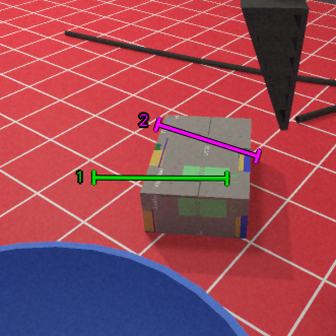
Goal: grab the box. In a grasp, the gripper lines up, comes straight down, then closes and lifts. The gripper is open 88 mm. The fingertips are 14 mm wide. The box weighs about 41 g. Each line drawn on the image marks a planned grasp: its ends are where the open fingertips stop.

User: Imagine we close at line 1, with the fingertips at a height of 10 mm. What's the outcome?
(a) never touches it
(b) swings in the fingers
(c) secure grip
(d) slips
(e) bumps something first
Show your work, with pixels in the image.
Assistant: Open fingertips: [93, 177] and [227, 178]
Way in: a finger hits the box at [227, 146].
Answer: e
